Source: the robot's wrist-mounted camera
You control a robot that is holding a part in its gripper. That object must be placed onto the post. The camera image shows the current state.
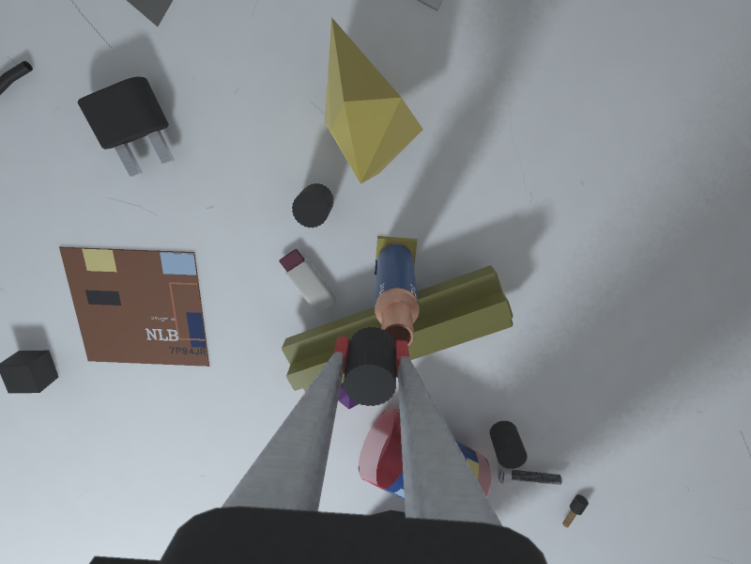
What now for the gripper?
Shift the part 11.5 mm to the right. Then push it straight on.
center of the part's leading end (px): (372, 346)
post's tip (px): (397, 337)
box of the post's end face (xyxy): [381, 323, 413, 350]
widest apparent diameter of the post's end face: 32 px
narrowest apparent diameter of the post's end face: 27 px
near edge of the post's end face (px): (398, 323)
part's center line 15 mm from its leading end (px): (370, 367)
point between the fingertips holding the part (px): (372, 347)
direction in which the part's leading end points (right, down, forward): [0.03, -0.45, 0.89]
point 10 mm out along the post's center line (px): (398, 349)
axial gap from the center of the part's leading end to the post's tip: 7.4 mm
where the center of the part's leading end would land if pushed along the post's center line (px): (372, 337)
